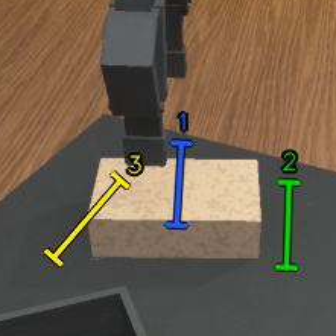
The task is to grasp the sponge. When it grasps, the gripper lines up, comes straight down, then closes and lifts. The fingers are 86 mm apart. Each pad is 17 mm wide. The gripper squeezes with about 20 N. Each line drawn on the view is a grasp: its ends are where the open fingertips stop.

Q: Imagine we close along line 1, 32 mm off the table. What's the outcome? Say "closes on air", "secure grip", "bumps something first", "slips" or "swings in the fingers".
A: closes on air
